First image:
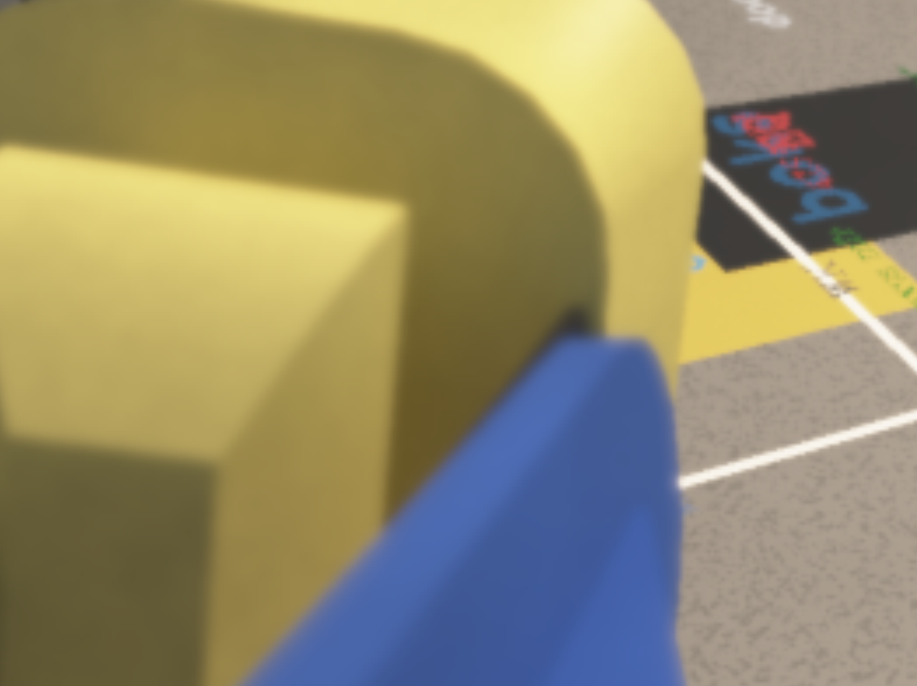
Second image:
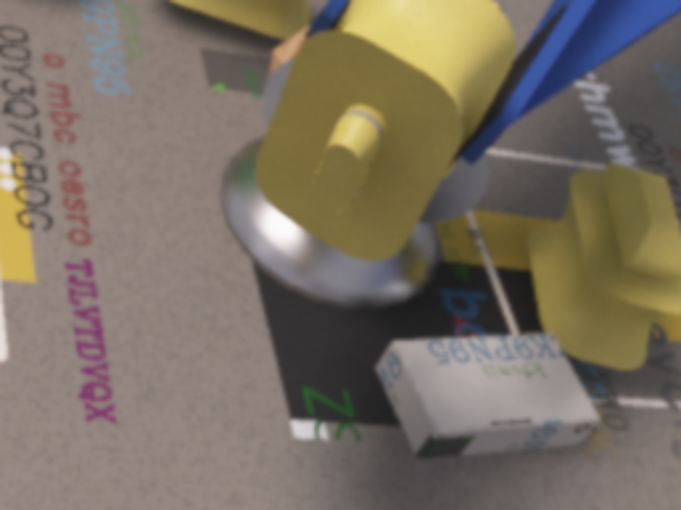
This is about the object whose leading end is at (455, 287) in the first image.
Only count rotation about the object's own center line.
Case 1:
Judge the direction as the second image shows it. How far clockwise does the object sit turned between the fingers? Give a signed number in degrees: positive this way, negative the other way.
-10.6
